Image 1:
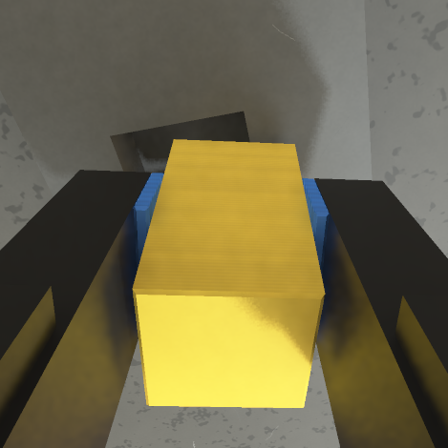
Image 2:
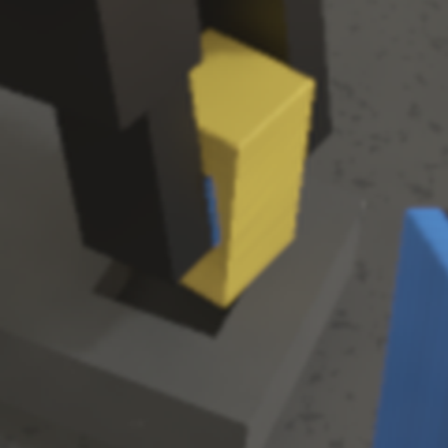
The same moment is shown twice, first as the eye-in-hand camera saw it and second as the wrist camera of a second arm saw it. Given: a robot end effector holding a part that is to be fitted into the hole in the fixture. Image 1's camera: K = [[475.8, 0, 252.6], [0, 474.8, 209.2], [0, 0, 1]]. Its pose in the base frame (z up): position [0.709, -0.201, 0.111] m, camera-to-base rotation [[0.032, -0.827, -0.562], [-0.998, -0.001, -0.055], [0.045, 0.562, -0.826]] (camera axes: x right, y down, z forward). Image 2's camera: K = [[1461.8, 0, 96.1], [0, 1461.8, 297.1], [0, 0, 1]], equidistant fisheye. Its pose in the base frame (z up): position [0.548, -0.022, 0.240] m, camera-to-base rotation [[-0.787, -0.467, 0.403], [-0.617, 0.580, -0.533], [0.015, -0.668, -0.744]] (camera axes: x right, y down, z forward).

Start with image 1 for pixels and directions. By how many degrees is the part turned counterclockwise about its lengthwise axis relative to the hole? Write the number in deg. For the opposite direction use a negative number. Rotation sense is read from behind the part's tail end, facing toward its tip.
-13
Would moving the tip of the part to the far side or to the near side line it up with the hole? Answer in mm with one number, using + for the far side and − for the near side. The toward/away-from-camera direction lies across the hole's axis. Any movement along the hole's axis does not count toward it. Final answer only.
-1.1
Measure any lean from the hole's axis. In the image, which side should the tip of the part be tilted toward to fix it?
Left
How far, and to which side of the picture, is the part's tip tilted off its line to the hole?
2° to the right
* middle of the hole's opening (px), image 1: (193, 181)
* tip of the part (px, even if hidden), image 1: (232, 191)
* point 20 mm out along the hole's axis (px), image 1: (186, 238)
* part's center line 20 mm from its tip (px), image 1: (230, 250)
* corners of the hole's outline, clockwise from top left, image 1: (109, 136), (243, 110), (266, 221), (150, 241)
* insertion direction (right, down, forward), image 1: [-0.05, -0.56, 0.83]
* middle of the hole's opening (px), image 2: (180, 270)
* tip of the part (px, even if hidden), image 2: (211, 245)
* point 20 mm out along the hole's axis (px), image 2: (186, 200)
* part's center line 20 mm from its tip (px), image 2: (216, 175)
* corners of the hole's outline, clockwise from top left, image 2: (147, 207), (266, 249), (215, 339), (90, 292)
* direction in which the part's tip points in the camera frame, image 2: [0.00, 0.65, 0.76]
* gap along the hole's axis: 1.6 mm
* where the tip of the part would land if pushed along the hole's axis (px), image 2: (210, 250)
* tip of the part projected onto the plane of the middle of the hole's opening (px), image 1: (232, 187)
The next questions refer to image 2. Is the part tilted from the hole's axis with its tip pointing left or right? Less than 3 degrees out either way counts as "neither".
neither
